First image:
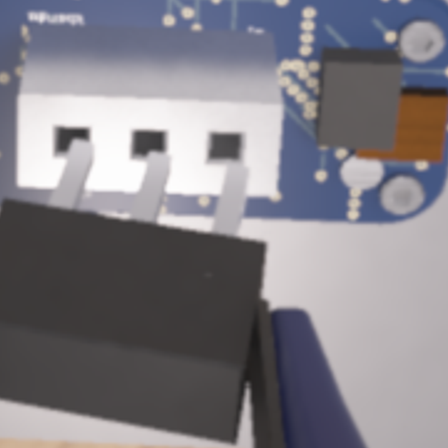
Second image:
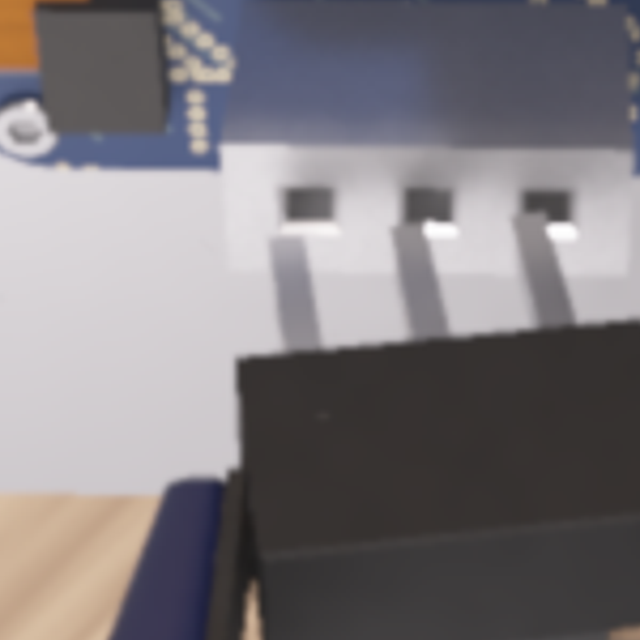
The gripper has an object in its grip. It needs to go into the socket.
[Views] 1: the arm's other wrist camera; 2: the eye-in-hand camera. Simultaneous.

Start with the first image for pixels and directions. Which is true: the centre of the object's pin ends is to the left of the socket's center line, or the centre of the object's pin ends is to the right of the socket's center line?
Right
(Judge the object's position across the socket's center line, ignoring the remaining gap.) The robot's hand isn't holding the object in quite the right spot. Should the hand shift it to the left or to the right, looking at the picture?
It should shift it to the left.
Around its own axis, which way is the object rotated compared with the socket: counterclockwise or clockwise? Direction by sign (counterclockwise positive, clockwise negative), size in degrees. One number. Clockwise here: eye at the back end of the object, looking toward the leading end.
-1
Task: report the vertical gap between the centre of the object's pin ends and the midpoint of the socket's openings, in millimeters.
2.9 mm
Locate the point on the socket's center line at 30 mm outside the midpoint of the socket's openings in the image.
(146, 331)
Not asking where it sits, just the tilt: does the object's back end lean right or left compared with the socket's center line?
Left
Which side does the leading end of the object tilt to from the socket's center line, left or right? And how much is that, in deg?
Right, 10°
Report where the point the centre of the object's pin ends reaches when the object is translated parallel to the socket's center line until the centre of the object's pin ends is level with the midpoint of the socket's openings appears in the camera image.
(160, 147)
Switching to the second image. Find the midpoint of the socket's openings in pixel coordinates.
(427, 211)
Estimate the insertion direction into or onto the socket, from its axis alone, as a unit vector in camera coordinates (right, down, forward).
[0.02, -0.58, 0.82]
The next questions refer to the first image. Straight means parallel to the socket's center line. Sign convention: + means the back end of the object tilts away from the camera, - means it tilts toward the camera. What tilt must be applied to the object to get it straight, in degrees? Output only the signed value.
-3
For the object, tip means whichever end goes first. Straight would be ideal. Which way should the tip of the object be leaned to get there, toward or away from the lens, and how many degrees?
Away from the lens, 3°
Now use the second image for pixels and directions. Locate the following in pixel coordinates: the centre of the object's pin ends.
(407, 238)
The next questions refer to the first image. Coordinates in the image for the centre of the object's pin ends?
(160, 162)
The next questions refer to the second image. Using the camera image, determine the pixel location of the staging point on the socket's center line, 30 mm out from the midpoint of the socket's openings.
(410, 560)
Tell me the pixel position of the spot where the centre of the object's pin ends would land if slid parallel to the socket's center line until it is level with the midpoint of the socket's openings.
(408, 209)
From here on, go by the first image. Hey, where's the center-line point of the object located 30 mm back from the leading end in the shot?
(98, 366)
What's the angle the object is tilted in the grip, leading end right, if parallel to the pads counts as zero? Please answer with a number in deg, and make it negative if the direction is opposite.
10
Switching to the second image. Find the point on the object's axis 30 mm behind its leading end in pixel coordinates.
(479, 568)
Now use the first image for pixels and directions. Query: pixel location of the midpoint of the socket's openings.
(148, 145)
